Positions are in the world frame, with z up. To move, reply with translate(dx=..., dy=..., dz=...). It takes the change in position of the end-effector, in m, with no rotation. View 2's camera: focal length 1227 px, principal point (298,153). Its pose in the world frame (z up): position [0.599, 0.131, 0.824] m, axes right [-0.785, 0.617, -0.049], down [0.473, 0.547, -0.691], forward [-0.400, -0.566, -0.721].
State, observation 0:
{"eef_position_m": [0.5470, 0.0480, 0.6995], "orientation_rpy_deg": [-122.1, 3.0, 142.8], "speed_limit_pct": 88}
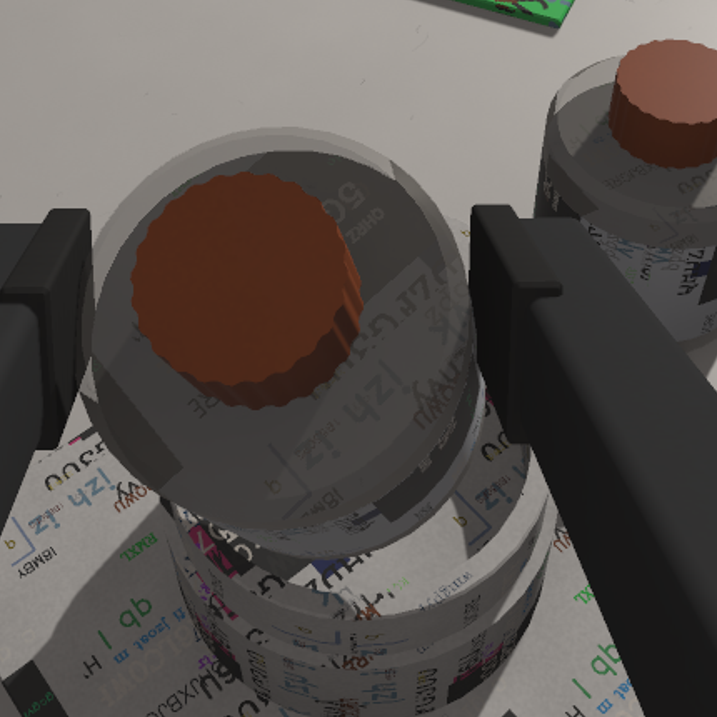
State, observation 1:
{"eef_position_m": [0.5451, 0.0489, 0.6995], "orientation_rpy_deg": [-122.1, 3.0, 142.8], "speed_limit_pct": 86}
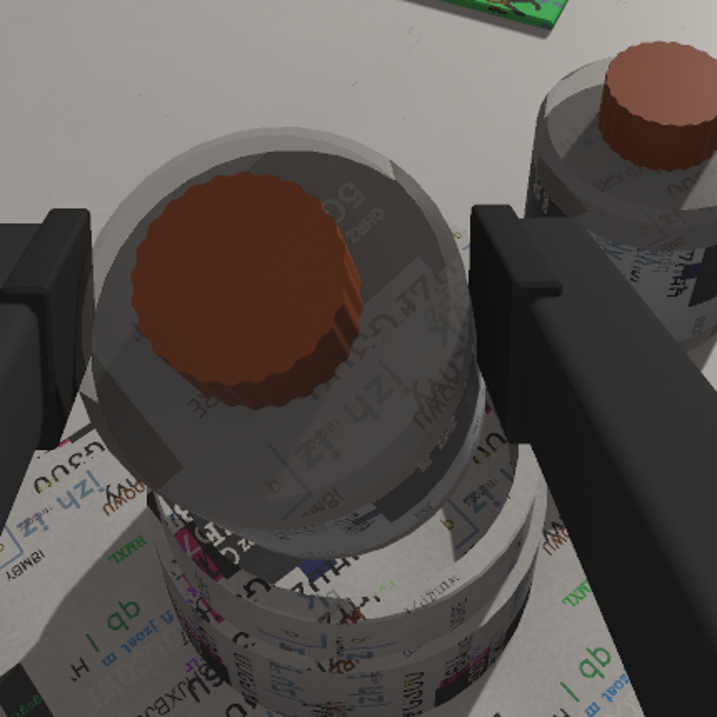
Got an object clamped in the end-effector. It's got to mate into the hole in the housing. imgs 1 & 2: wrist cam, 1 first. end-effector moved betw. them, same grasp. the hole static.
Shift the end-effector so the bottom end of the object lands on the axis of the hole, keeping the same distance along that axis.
translate(dx=-0.0041, dy=-0.0017, dz=0.0000)
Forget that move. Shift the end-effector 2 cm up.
translate(dx=0.0000, dy=0.0000, dz=0.0200)
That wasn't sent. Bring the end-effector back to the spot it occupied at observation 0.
translate(dx=0.0019, dy=-0.0009, dz=0.0000)
